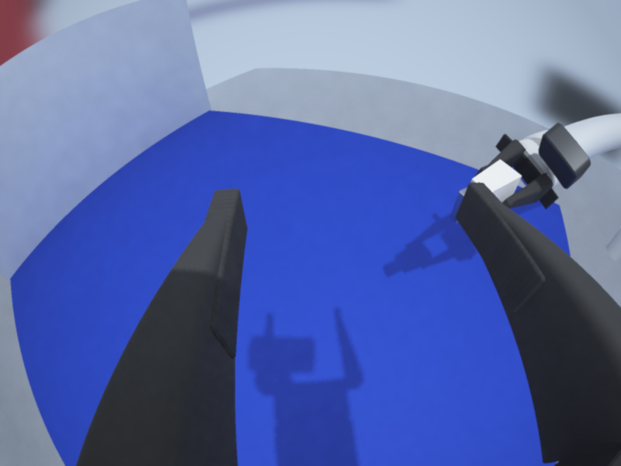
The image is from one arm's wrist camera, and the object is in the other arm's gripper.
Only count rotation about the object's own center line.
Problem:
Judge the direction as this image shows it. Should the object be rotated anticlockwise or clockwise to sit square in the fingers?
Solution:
clockwise
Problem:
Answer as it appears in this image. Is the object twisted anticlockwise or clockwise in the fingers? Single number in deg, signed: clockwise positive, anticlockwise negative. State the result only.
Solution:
-15
